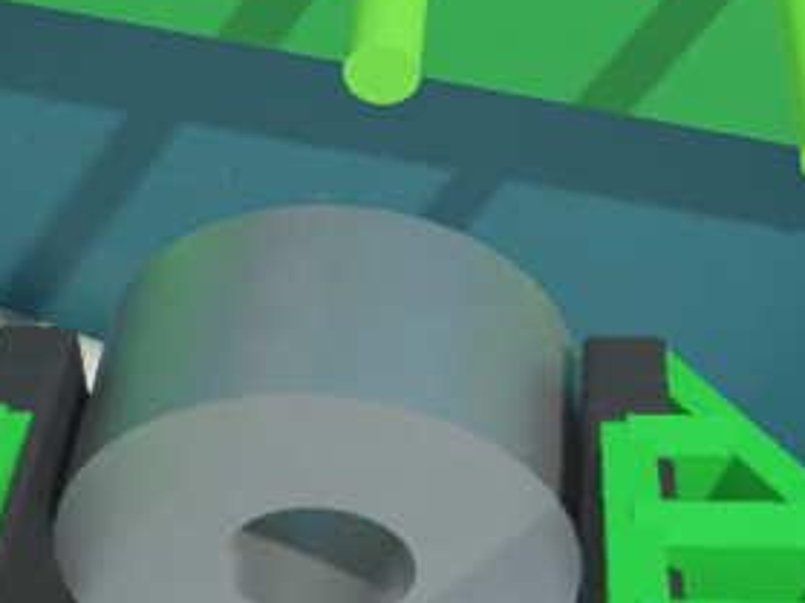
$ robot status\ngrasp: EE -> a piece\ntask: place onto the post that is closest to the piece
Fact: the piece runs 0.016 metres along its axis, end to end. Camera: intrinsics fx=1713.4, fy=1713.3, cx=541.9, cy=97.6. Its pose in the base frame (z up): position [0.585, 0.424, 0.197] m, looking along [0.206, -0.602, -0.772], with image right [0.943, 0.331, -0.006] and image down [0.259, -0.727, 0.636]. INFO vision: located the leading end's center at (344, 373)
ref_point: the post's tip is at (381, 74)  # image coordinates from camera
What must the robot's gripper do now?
It's lined up and straight, so push it straight on.
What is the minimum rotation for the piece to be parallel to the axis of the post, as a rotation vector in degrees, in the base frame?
[0, 0, 0]
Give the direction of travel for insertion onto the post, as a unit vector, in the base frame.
[0.00, 0.00, -1.00]
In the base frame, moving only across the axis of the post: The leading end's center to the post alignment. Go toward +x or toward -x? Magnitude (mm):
0 mm
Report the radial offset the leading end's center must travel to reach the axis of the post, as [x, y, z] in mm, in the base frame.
[0.0, -0.1, 0.0]
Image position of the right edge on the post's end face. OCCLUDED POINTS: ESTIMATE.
(419, 79)
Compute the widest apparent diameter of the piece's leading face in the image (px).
472 px
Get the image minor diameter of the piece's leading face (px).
313 px
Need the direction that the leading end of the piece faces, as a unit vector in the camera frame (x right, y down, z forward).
[0.01, -0.64, 0.77]
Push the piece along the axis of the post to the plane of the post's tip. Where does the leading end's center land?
(381, 73)
